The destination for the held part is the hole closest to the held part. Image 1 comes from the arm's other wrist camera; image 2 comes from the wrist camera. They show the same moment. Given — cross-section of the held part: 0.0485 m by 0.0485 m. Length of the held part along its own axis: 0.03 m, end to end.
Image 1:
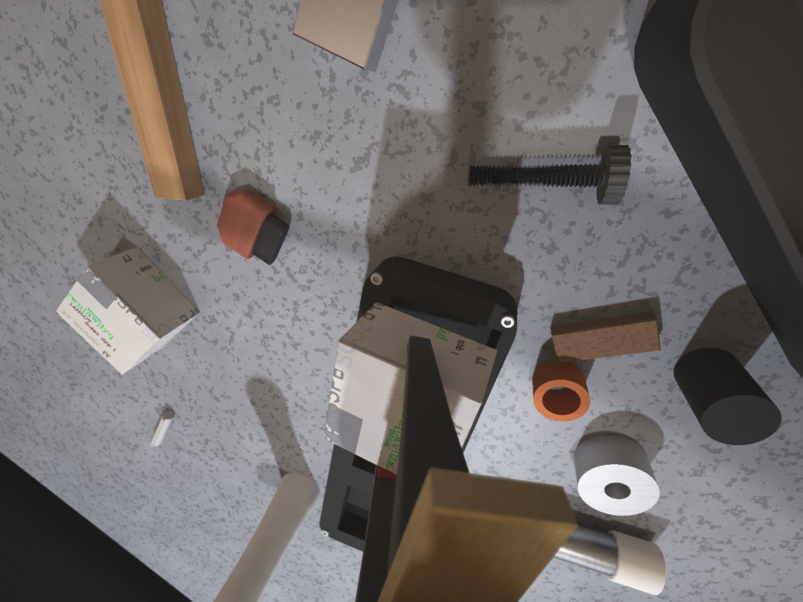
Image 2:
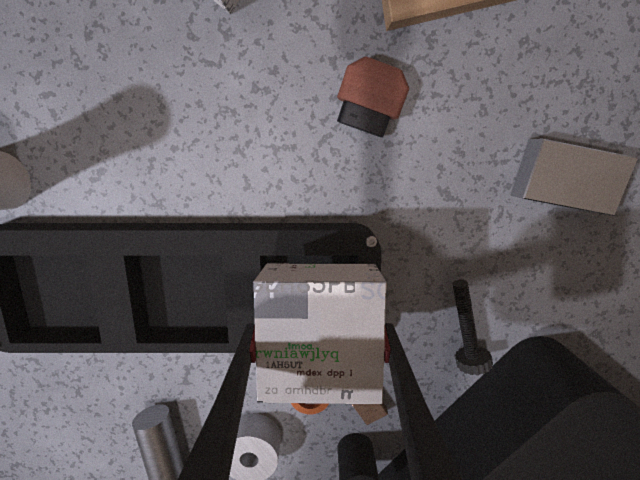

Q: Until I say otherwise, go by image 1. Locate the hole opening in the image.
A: (431, 357)
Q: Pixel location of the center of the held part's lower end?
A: (420, 372)
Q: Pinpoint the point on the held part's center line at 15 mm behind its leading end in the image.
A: (407, 396)
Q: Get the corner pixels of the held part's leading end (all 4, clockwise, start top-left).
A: (376, 301), (497, 349), (459, 437), (358, 391)
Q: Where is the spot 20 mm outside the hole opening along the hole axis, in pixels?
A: (421, 385)
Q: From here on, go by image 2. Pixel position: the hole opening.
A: (309, 301)
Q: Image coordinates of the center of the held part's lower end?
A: (320, 315)
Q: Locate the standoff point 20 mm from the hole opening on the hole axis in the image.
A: (308, 319)
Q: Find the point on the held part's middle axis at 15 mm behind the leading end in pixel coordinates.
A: (320, 328)
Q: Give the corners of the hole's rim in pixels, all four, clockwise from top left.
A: (259, 255), (358, 255), (356, 343), (263, 343)
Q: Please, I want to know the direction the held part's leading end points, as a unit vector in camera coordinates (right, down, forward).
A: [0.02, -0.16, 0.99]
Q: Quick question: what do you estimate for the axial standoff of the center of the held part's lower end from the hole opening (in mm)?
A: 19.7
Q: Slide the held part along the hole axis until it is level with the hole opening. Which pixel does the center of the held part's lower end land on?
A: (320, 297)
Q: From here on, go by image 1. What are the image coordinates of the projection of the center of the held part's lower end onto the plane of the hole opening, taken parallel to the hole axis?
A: (429, 346)
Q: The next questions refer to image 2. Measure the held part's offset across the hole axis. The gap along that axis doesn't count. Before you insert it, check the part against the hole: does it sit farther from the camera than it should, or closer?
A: Closer
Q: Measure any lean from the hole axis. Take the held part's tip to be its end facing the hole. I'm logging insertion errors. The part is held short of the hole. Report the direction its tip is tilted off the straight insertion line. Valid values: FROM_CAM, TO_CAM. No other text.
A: FROM_CAM
